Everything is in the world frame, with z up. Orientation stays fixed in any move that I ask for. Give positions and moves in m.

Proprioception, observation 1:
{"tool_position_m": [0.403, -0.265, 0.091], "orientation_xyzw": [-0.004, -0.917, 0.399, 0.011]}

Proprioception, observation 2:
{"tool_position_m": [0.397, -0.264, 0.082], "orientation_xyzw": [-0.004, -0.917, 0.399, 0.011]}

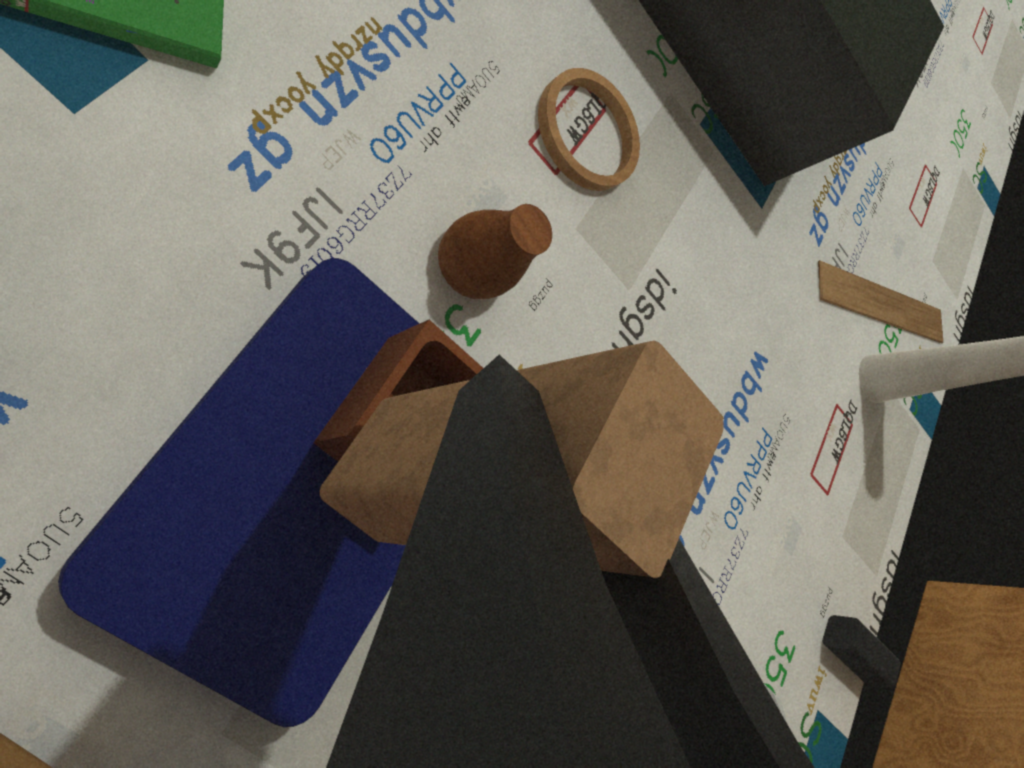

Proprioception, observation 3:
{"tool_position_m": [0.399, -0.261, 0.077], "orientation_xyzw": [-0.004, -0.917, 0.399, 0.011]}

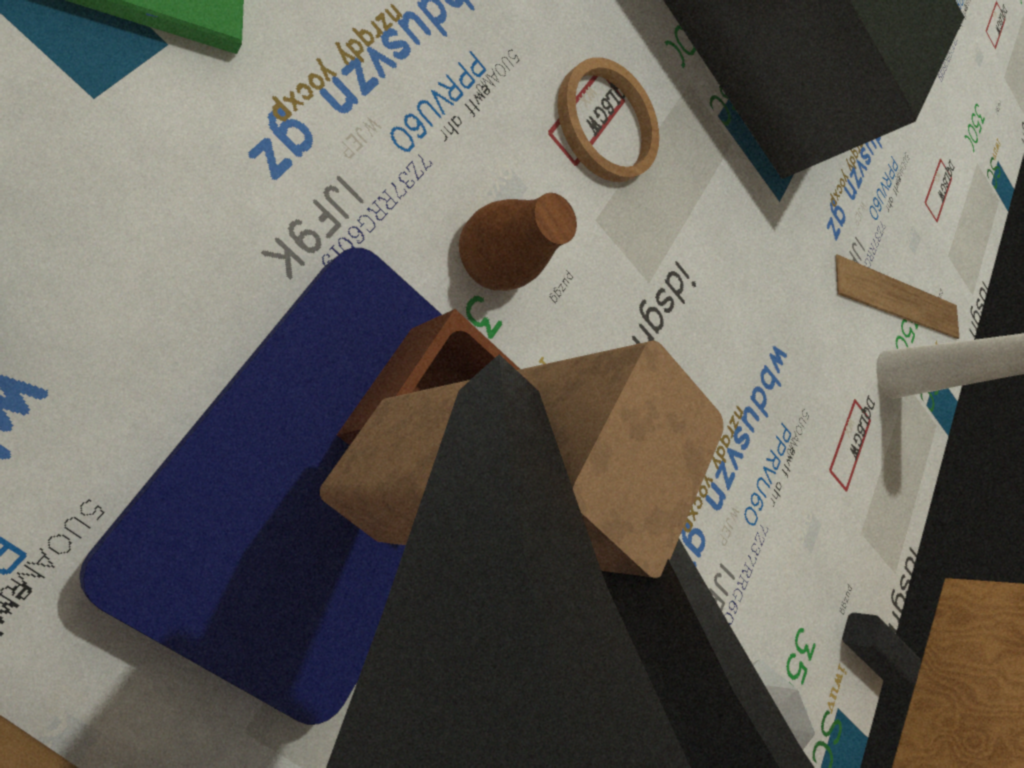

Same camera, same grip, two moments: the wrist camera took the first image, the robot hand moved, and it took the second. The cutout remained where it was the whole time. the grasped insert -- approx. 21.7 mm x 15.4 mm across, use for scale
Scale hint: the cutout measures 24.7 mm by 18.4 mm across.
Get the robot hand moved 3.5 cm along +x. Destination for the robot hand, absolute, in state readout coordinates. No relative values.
[0.434, -0.261, 0.077]

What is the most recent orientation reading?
[-0.004, -0.917, 0.399, 0.011]
